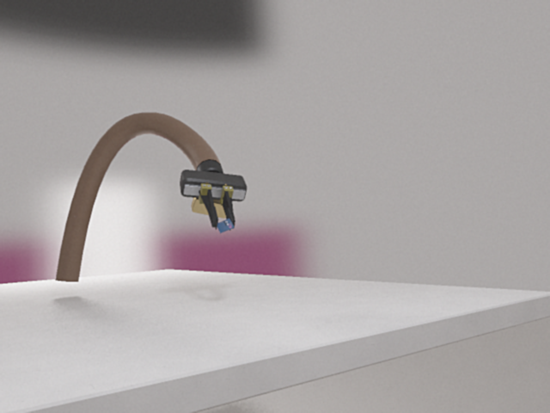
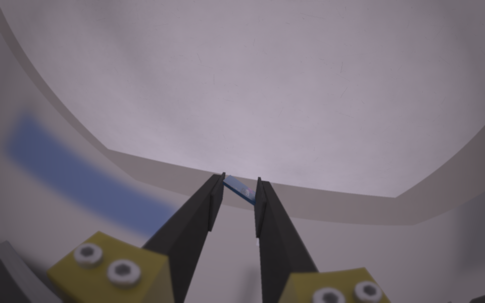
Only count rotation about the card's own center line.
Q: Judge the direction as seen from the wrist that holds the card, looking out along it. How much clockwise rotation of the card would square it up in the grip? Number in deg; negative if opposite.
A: -26.9

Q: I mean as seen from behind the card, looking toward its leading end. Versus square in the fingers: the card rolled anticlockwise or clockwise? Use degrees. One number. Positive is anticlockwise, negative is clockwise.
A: -26.9

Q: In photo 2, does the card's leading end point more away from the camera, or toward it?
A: Away

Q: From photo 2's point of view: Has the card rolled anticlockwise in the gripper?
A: No
